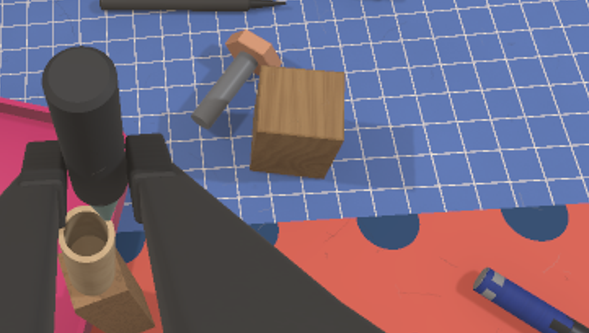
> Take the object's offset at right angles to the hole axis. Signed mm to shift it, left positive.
4.7 mm
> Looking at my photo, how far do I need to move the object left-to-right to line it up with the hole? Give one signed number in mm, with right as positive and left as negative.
-4.7 mm
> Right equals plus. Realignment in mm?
-4.7 mm
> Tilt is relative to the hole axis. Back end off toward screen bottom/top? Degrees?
Toward screen top, 2°
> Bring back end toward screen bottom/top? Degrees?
Toward screen bottom, 2°
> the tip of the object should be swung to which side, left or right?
left
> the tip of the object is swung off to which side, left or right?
right
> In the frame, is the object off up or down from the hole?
up
